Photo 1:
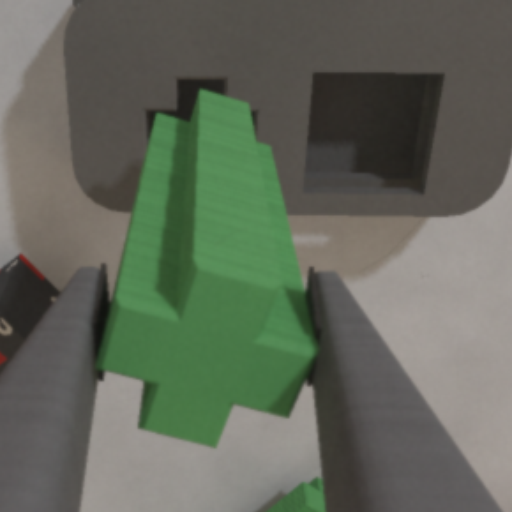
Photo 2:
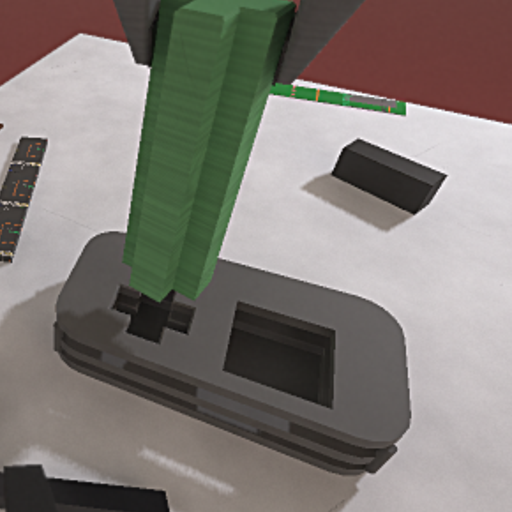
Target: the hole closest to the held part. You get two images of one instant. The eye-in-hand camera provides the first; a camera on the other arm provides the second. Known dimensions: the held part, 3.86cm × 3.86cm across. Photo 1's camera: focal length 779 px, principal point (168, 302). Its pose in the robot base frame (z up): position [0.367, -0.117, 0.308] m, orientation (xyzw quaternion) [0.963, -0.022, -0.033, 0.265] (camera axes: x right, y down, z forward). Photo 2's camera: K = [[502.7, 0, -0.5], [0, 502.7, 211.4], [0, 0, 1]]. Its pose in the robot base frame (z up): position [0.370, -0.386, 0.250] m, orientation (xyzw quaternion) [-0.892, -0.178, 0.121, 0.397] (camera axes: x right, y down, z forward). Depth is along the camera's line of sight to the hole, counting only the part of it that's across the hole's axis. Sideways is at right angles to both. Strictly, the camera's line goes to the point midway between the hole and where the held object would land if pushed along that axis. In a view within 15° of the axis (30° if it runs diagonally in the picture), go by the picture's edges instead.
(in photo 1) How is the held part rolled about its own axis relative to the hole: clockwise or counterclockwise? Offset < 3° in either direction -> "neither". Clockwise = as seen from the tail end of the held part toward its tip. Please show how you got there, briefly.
Across its tip, its midline runs from (154, 136) to (258, 166)
Matched to the hole, that would run from (152, 151) to (261, 151)
So it's rolled about 16° clockwise
Answer: Clockwise
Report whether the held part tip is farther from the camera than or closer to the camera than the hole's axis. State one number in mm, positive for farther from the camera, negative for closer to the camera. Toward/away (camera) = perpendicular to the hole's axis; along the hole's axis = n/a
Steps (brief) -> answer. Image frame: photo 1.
Photo 1: tip at (206, 151), hole at (199, 134)
Photo 2: tip at (164, 273), hole at (151, 307)
Let g be the gap along the axis, d the offset away from photo 1's camera, and s the offset to the right in photo 1
s ≈ 2.6 mm
In photo 1 it looks 5.4 mm out along the axis: 0.32 g + 0.95 d - 0.01 s = 5.4
In photo 2 it looks 17.9 mm out along the axis: 0.63 g - 0.77 d - 0.1 s = 17.9
Solving: g = 25.4 mm, d = -2.8 mm
Answer: -2.8
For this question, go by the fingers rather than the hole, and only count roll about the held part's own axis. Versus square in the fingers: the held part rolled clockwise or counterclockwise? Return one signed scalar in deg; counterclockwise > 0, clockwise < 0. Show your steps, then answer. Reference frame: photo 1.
Across its tip, its midline runs from (154, 136) to (258, 166)
Square in the fingers, that would run from (152, 151) to (261, 151)
So it's rolled about 16° clockwise
Answer: -16
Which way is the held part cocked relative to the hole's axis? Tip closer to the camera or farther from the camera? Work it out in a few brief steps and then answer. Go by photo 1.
If it were straight, the held part would be seen about 20° from end-on
It's seen about 17° from end-on
Its tail end leans 20 - 17 = 3° closer to the camera, so its tip points farther from the camera
Answer: Farther
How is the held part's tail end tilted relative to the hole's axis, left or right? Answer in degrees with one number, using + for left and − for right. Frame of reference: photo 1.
0
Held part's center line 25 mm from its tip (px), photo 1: (206, 176)
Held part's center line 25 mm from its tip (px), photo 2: (173, 235)
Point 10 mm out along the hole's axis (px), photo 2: (154, 295)
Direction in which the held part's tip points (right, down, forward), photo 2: [0.05, 0.78, 0.63]
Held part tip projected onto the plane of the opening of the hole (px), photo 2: (158, 305)
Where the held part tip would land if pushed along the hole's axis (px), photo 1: (207, 127)
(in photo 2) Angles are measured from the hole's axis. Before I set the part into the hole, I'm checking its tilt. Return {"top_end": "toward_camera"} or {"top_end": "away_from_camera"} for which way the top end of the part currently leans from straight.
{"top_end": "away_from_camera"}
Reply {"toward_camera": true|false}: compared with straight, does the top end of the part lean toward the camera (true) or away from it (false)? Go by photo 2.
{"toward_camera": false}
